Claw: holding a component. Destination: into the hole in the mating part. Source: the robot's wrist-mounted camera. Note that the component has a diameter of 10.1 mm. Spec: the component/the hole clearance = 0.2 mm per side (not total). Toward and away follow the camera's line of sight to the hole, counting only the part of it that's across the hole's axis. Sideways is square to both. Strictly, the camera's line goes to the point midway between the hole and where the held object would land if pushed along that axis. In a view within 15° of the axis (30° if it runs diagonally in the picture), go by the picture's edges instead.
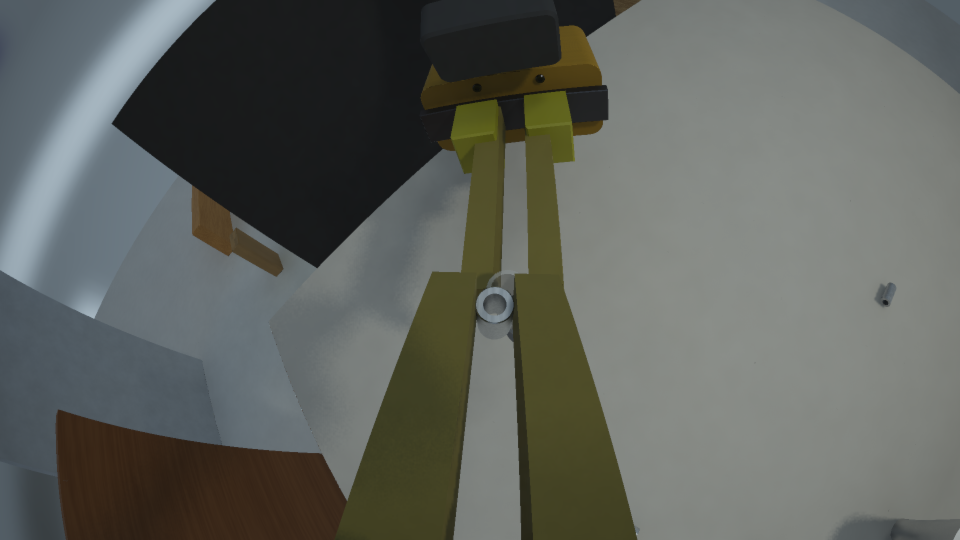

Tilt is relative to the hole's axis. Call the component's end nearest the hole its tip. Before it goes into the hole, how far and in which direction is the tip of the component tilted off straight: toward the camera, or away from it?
7° away from the camera

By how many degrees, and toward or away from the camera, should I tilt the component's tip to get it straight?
7 degrees, toward the camera.

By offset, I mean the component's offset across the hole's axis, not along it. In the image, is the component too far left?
Yes

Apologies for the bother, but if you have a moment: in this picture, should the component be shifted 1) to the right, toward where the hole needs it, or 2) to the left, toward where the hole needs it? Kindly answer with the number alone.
1

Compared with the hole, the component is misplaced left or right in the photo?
Left

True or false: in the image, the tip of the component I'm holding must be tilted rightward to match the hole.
True

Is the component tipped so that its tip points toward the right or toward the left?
Its tip points toward the left.

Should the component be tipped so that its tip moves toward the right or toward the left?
Its tip should move toward the right.

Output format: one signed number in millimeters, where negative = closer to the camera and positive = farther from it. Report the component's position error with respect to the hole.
-10.0
